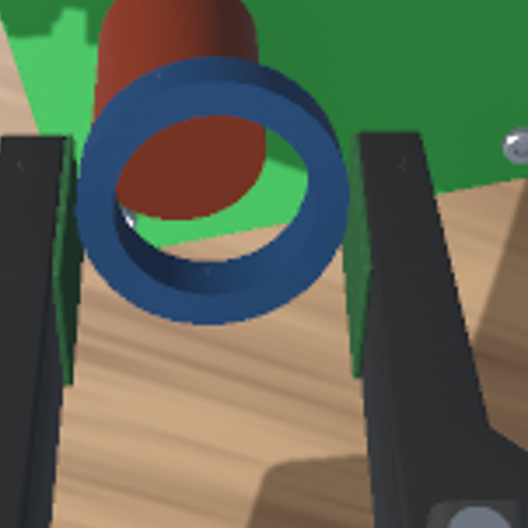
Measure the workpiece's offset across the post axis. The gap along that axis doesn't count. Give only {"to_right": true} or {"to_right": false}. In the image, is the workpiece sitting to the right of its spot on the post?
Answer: {"to_right": true}
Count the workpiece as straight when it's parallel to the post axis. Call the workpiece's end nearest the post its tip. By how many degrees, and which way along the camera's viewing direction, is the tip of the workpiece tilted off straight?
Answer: 10° away from the camera
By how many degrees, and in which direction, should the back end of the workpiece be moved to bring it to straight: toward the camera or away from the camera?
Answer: 10°, away from the camera
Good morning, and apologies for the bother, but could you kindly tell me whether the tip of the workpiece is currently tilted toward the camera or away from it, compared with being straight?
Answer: Away
